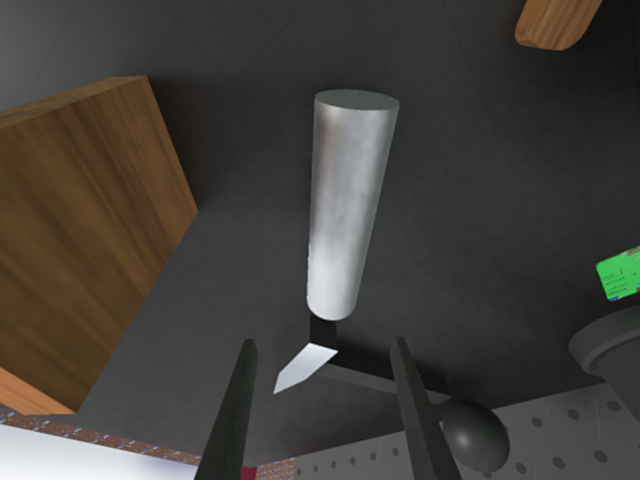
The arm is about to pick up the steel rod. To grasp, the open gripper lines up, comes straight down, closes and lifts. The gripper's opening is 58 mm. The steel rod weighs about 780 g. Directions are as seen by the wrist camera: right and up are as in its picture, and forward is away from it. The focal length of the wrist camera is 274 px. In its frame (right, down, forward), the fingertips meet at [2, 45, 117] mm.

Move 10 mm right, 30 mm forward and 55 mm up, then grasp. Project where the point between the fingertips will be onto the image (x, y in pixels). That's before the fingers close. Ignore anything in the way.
[341, 221]

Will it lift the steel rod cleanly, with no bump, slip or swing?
Yes
